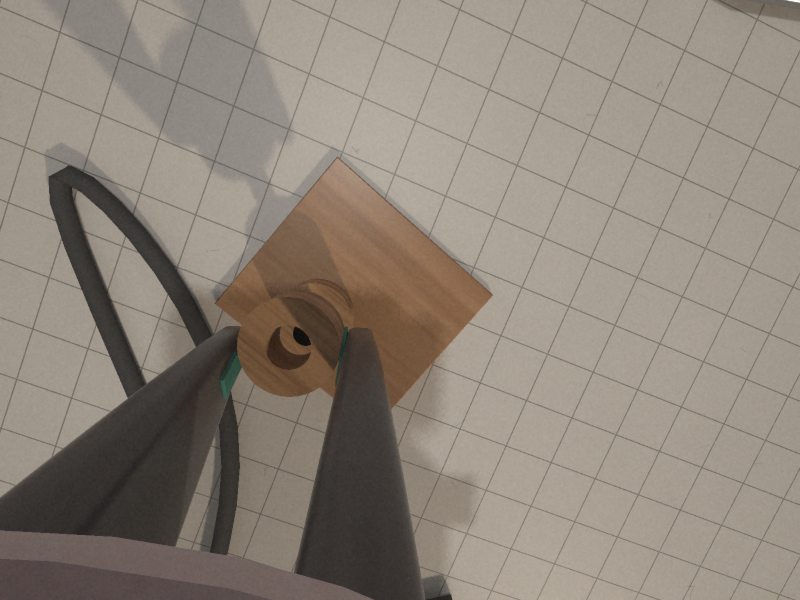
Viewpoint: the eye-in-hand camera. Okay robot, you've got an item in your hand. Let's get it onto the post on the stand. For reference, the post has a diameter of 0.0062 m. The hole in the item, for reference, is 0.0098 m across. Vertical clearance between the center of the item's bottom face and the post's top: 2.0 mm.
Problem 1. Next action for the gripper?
It's lined up and straight, so guide it straight on.
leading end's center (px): x=299, y=335
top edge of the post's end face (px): x=305, y=321
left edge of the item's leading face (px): x=254, y=335
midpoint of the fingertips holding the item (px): x=299, y=334
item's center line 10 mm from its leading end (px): x=291, y=344
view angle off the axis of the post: 14°
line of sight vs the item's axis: 15°
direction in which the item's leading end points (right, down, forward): [-0.03, -0.13, 0.99]
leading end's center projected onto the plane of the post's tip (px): x=301, y=333
